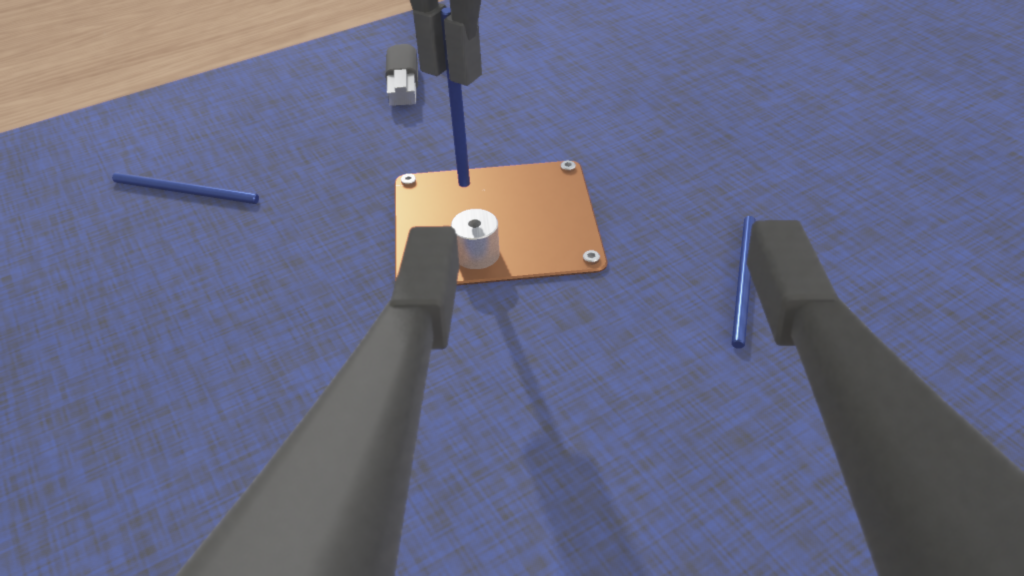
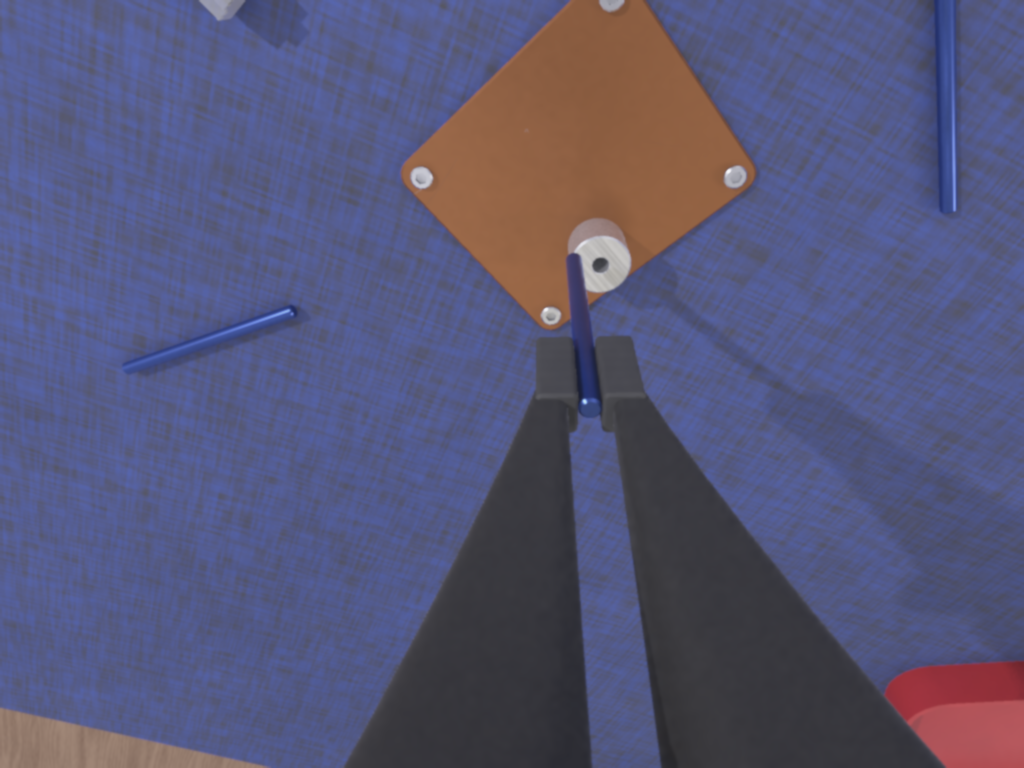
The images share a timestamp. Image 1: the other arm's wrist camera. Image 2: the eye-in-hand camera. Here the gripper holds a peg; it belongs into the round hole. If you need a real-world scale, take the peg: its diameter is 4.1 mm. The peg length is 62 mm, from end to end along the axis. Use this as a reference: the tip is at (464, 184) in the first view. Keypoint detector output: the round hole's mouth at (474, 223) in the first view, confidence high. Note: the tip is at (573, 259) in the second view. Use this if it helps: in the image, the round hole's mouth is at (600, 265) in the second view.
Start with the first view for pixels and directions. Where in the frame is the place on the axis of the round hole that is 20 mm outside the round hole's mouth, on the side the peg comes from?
(470, 175)
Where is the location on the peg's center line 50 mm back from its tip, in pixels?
(451, 49)
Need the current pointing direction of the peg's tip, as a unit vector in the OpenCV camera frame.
[0.04, 0.72, 0.70]
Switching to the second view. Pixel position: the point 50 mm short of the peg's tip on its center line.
(586, 369)
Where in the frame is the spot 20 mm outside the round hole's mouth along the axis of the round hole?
(607, 299)
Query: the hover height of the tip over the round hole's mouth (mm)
9.5 mm
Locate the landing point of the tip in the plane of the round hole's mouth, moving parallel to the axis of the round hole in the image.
(571, 245)
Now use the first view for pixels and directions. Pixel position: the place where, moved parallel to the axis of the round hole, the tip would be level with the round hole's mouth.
(466, 206)
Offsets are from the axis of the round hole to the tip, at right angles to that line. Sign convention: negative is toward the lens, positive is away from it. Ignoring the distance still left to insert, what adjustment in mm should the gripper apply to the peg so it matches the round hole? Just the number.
-9.2
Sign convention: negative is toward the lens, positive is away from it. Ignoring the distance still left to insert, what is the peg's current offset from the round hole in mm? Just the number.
9.2
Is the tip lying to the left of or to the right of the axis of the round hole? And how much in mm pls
left, 2.3 mm
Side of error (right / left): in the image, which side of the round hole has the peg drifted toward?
Left
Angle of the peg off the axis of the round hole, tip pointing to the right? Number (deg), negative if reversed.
0.6
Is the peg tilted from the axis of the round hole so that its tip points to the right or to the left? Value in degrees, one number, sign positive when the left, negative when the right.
-0.6
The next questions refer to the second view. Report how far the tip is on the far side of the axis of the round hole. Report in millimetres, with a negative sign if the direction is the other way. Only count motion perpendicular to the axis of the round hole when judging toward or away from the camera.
-7.1
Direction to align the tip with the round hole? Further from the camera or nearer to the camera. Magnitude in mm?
further, 7.1 mm
